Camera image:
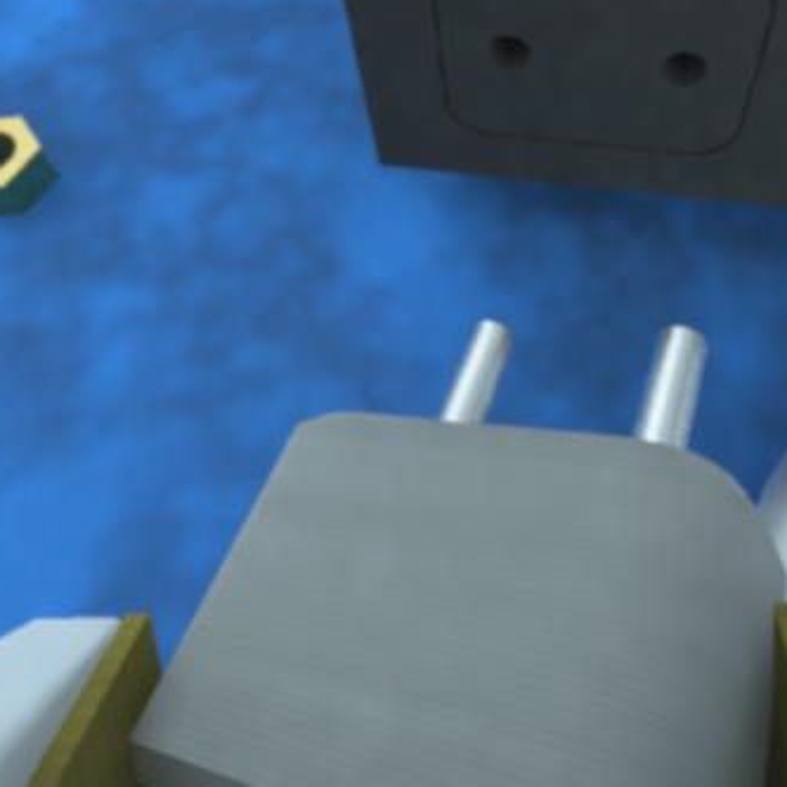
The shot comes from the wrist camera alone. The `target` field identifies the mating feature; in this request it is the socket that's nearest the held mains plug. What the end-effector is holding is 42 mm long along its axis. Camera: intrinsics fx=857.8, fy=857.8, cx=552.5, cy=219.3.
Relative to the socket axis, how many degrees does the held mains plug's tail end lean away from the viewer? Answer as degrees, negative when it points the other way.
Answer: -3
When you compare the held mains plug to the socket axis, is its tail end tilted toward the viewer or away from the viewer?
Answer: toward
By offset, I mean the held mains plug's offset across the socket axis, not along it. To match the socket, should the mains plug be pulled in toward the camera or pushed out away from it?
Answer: Pulled in
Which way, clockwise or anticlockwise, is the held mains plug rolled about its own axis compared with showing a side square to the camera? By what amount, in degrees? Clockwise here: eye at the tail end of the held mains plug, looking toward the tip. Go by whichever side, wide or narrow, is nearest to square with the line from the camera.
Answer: anticlockwise, 30°
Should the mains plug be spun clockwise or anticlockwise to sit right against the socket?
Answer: clockwise
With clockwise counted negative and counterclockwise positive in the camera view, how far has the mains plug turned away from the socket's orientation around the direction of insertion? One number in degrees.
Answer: +24°
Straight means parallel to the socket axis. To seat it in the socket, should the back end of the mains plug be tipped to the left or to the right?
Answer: right
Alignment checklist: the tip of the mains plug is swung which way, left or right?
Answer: right
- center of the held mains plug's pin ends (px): (585, 333)
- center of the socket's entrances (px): (595, 61)
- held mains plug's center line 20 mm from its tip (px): (517, 541)
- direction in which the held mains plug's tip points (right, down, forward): [0.29, -0.73, 0.61]
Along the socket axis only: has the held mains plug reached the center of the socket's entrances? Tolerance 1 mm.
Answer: no
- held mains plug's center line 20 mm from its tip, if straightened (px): (562, 556)
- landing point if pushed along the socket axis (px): (610, 98)
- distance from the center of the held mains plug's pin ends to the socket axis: 6 mm
